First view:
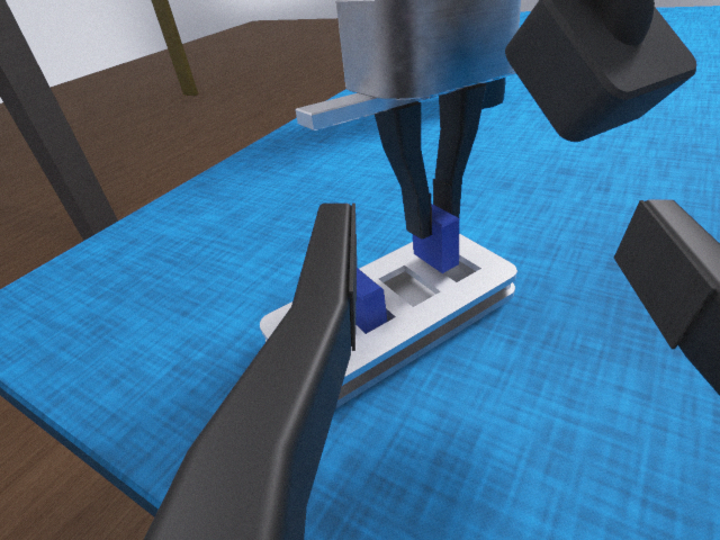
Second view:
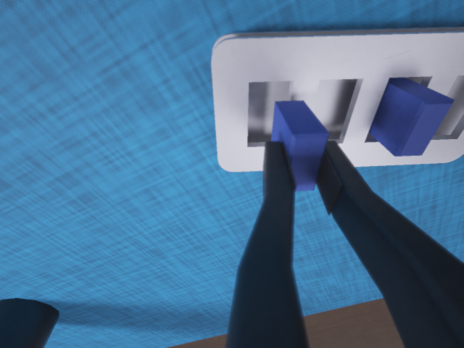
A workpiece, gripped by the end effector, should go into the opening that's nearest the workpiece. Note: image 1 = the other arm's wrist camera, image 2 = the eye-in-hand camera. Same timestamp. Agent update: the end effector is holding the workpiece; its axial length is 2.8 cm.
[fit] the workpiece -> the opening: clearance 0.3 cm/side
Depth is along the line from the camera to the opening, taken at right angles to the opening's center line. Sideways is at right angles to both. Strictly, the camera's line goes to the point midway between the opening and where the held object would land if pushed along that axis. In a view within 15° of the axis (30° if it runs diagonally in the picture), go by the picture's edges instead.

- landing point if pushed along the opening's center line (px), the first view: [435, 265]
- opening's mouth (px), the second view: [268, 117]
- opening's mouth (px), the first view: [449, 262]
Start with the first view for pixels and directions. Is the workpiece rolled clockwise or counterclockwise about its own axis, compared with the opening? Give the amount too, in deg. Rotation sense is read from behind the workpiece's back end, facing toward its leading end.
0 degrees
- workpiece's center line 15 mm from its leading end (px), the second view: [294, 145]
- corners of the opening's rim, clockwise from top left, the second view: [248, 82], [293, 80], [284, 145], [247, 147]
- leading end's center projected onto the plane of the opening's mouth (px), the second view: [283, 123]
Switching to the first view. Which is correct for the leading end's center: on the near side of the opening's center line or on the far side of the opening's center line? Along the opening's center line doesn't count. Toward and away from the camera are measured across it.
near side
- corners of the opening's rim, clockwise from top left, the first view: [419, 257], [443, 244], [482, 268], [456, 282]
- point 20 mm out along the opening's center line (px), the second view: [277, 141]
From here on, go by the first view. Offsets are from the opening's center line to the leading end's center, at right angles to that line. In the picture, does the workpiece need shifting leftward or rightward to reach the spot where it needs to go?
It needs shifting rightward.
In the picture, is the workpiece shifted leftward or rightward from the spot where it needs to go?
It's shifted leftward.
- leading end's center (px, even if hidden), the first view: [435, 260]
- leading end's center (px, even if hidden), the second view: [284, 126]
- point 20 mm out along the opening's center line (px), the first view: [449, 230]
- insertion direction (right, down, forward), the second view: [-0.05, -0.62, 0.78]
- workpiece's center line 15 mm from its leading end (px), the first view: [435, 236]
